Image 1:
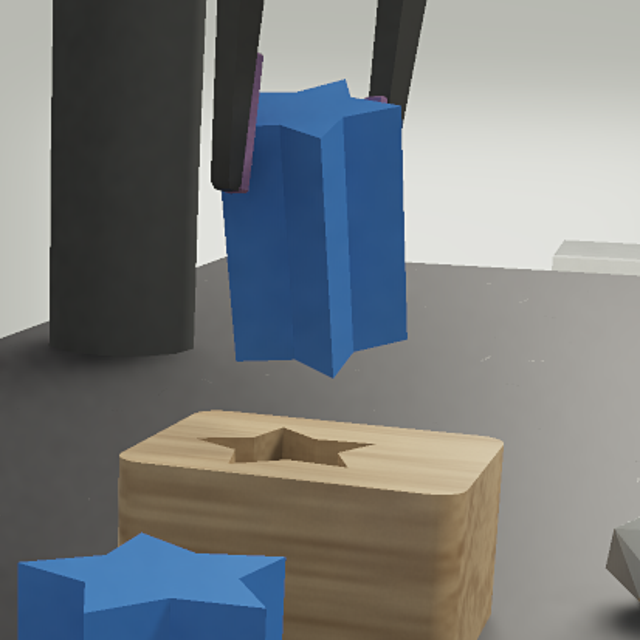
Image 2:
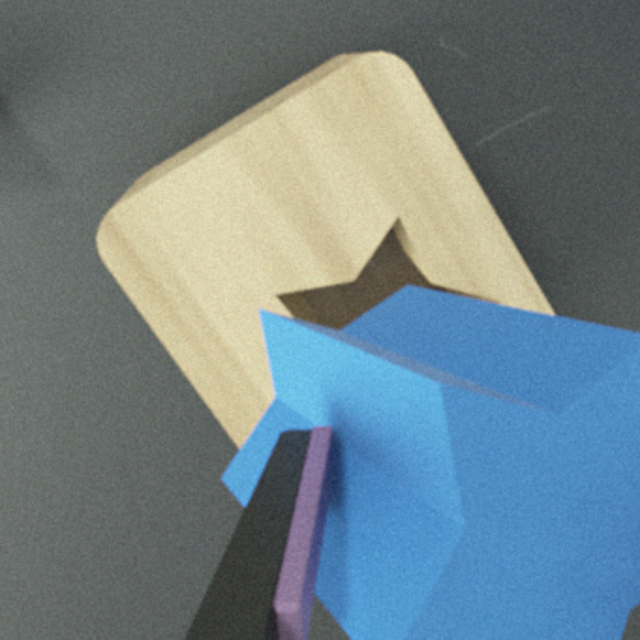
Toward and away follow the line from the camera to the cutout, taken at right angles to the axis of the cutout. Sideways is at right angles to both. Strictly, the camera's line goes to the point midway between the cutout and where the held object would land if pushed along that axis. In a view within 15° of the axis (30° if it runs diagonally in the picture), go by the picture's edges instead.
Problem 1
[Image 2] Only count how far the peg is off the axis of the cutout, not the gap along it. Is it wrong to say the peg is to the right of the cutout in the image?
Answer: Yes

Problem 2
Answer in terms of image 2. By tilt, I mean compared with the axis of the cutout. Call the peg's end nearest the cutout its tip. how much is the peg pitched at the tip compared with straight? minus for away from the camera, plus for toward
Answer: -3°

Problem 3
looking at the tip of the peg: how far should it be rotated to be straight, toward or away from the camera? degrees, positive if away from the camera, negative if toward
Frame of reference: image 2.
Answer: -3°

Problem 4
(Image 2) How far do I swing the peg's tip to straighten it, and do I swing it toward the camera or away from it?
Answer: 3°, toward the camera

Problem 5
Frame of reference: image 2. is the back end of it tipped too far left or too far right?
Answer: right

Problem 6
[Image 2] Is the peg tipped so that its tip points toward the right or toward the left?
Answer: Its tip points toward the left.

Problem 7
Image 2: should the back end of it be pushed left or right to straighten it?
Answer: left
